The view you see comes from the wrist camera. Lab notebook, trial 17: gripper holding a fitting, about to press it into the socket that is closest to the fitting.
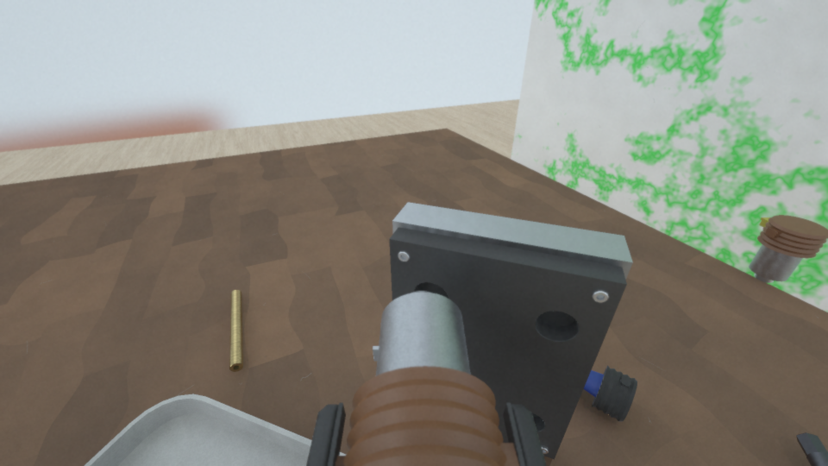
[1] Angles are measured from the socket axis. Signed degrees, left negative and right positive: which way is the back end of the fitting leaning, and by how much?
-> +20°
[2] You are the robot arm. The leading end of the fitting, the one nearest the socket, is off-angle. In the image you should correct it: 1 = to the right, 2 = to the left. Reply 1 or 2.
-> 1
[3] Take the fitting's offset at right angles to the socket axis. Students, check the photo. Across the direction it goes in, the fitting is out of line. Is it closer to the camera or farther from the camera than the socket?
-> Closer
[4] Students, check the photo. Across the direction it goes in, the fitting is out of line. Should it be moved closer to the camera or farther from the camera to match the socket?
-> Farther
